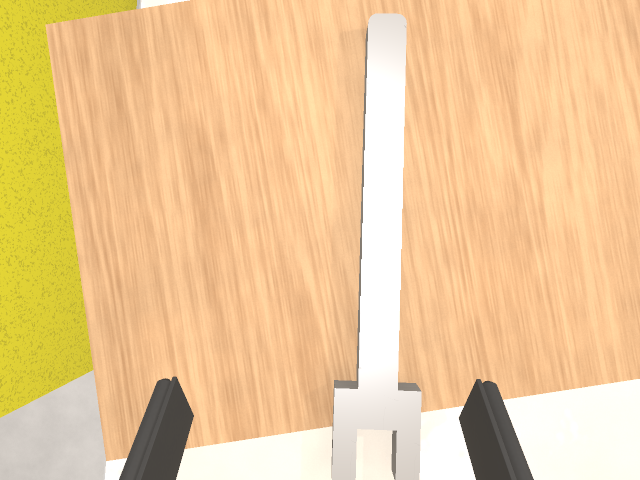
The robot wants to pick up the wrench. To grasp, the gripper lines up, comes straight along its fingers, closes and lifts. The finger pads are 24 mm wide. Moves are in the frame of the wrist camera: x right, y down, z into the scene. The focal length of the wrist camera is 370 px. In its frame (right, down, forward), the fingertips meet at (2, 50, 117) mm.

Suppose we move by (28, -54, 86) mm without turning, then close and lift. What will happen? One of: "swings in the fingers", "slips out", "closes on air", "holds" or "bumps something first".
closes on air

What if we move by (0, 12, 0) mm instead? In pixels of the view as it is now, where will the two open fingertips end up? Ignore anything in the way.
(186, 433) and (466, 436)

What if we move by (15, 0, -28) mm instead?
(206, 444) and (574, 448)

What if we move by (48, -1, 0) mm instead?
(337, 394) and (619, 396)

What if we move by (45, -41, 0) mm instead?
(325, 267) and (607, 268)

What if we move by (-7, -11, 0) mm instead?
(164, 363) and (444, 365)

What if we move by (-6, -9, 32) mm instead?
(201, 341) and (421, 342)

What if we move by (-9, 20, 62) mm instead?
(213, 383) and (396, 384)
